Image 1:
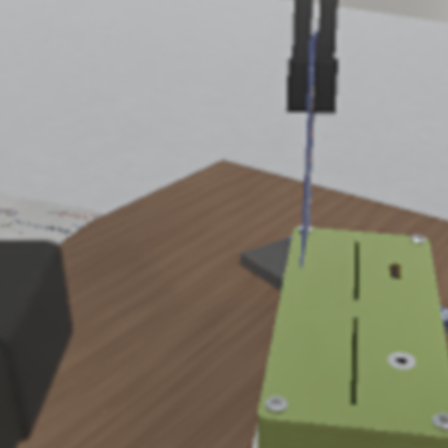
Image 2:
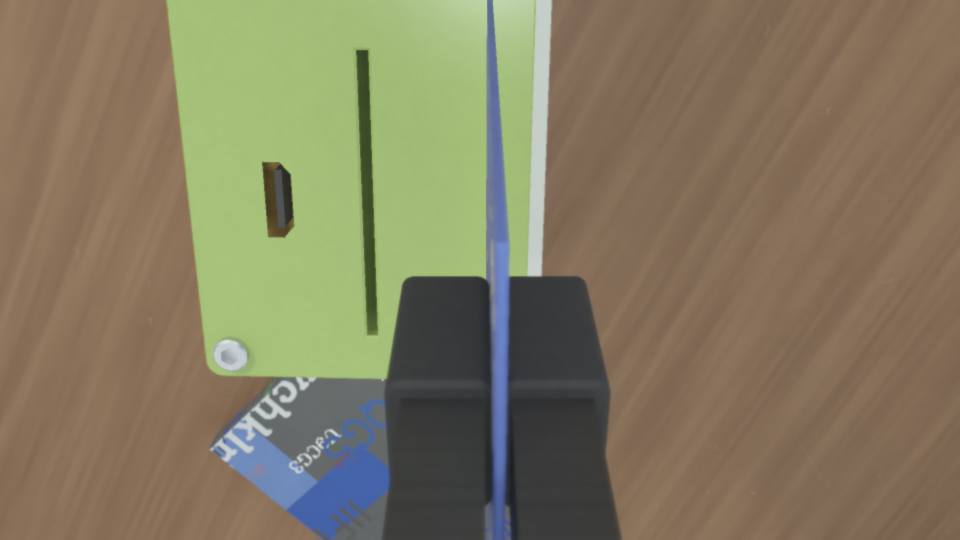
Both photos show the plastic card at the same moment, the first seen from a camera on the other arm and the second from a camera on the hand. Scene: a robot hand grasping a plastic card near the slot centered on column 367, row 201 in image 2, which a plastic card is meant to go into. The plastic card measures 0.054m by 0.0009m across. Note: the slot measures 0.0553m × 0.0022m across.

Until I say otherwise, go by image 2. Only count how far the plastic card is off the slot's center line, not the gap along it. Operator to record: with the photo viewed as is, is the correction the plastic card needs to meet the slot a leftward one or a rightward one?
Leftward
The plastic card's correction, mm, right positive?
-18.5 mm
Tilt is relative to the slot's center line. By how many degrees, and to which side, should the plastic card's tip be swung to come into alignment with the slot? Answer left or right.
3.3 degrees, right
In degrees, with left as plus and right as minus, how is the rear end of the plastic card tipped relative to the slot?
-3.3°
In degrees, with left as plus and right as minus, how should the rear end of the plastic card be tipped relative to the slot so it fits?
+3.3°
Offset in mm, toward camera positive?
17.2 mm
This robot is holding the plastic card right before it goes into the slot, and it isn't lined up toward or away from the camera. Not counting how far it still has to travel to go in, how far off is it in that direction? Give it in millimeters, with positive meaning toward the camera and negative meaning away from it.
+17.2 mm
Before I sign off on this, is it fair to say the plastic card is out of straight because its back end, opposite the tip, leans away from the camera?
Yes
